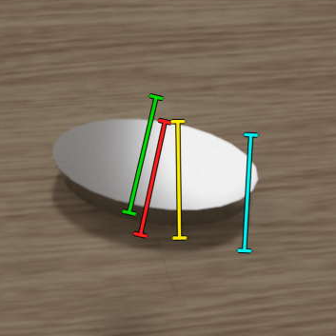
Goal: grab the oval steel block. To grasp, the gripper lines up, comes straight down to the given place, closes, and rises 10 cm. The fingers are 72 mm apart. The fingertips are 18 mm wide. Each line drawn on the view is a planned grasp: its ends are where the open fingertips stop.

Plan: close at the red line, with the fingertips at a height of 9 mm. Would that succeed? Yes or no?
Yes
